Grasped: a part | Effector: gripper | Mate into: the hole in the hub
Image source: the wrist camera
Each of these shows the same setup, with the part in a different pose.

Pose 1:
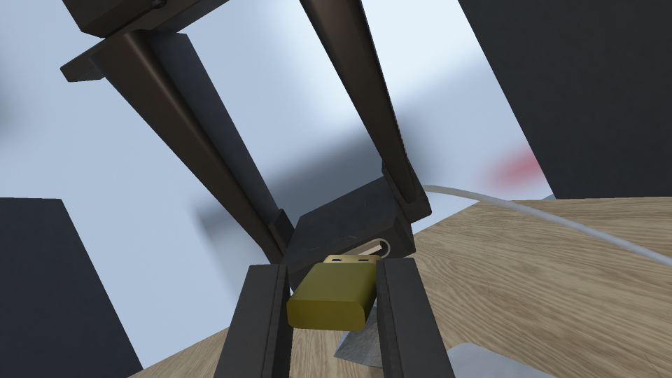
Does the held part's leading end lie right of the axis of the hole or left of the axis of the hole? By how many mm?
1.7 mm left
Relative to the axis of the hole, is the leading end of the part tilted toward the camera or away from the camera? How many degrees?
2.0° away
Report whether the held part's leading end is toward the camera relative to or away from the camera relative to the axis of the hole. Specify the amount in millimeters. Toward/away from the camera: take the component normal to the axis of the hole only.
0.5 mm toward
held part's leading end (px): (354, 262)

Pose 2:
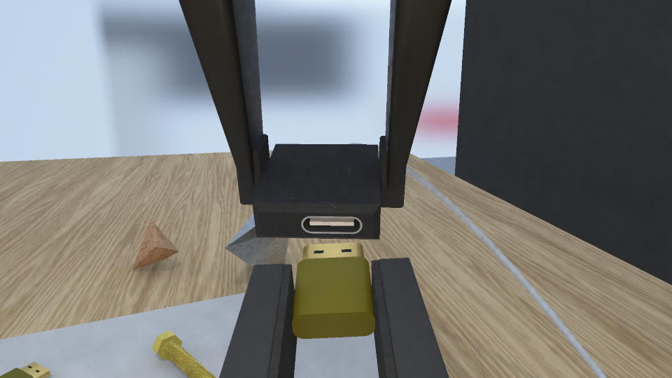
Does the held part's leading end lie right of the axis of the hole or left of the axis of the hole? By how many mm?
1.3 mm right
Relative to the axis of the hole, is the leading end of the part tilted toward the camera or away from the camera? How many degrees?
2.9° away
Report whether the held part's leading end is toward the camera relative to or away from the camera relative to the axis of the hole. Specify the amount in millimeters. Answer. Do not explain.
1.3 mm toward
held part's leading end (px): (333, 249)

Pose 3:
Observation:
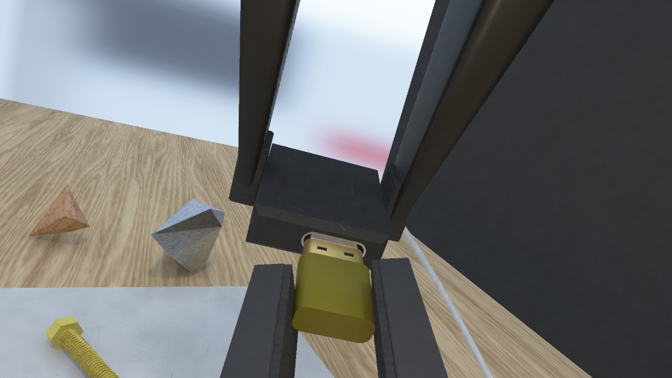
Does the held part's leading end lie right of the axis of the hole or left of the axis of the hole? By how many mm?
0.2 mm left
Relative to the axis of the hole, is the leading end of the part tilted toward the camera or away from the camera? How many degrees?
0.5° away
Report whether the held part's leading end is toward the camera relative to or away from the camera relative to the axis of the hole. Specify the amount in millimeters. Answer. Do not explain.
0.0 mm
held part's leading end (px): (333, 249)

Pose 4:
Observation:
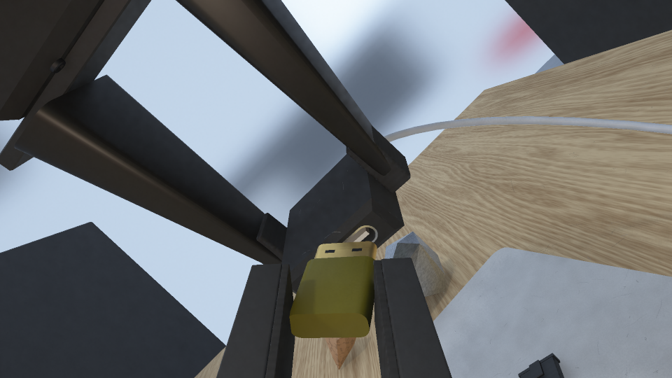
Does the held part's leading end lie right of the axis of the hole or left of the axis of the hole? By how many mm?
1.2 mm left
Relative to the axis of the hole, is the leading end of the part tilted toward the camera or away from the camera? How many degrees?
0.8° toward
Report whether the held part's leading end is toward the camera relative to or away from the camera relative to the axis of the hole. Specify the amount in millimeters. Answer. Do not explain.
1.3 mm toward
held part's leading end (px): (347, 248)

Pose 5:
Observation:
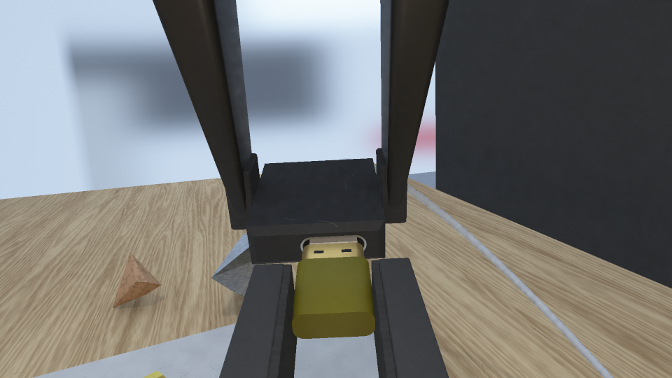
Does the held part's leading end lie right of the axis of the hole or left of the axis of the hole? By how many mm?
0.2 mm left
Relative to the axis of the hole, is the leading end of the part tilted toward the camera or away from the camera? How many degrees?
0.0°
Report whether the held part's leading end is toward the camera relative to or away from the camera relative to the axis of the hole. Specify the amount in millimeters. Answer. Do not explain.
0.1 mm toward
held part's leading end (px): (333, 249)

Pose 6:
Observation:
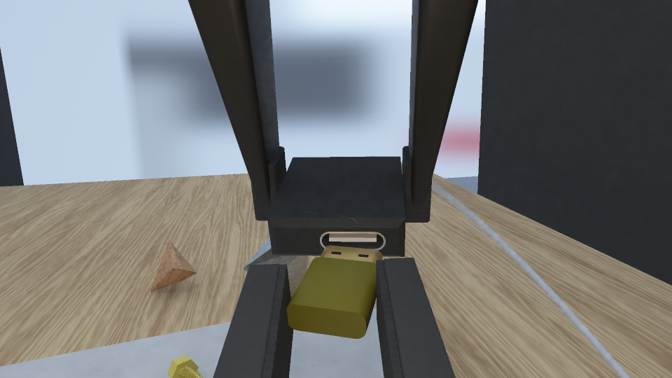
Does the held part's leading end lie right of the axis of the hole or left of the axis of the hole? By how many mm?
0.6 mm right
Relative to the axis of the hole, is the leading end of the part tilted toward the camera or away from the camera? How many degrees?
3.1° away
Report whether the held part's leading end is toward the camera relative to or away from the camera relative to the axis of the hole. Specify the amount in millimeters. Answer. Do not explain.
2.3 mm away
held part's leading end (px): (353, 254)

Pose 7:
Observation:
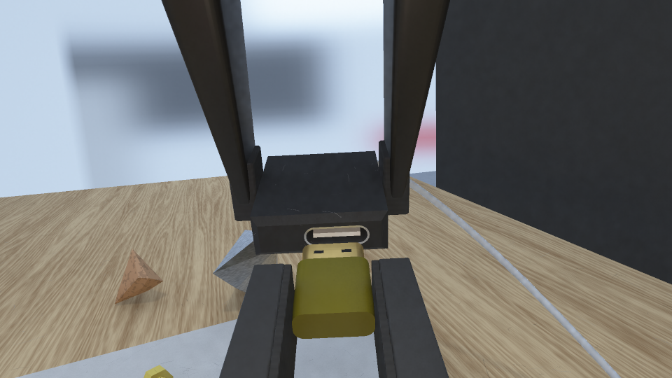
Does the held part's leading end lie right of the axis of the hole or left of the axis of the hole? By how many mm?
1.3 mm left
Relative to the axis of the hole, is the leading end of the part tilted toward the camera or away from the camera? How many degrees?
0.0°
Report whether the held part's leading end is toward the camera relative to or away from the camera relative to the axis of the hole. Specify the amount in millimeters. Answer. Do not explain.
2.0 mm away
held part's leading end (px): (333, 249)

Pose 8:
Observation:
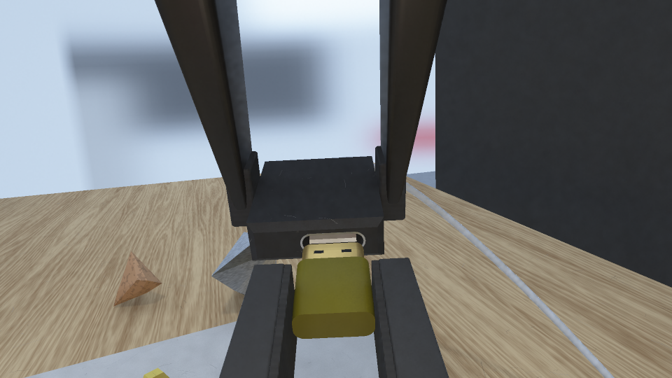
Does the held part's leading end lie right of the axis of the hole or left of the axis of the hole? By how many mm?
0.0 mm
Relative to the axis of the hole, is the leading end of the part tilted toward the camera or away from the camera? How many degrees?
0.0°
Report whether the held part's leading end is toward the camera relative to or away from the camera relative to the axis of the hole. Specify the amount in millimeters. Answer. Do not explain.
0.0 mm
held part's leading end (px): (333, 249)
